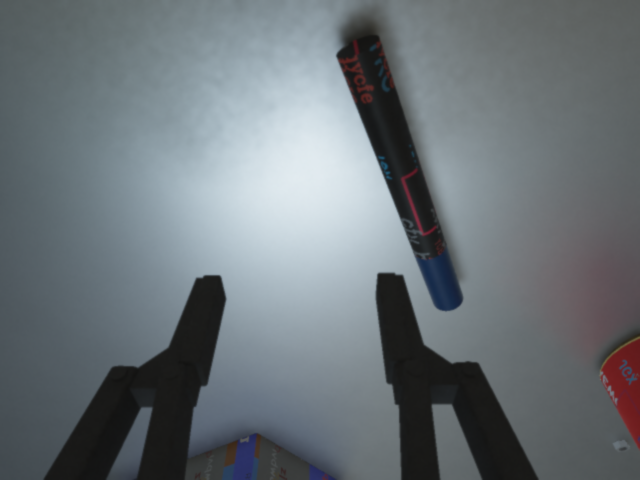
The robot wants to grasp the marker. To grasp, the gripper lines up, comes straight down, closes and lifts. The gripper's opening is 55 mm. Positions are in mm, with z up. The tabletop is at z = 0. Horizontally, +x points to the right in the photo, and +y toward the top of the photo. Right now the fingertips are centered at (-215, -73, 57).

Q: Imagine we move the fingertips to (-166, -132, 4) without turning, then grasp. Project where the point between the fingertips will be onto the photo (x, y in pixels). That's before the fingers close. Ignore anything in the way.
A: (397, 292)

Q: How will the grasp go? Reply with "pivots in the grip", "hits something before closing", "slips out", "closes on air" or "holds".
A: hits something before closing

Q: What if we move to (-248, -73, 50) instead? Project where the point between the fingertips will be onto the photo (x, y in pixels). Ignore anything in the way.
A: (211, 273)

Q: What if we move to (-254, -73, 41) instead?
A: (201, 256)

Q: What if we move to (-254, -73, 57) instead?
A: (192, 285)

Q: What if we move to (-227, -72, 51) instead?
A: (266, 272)
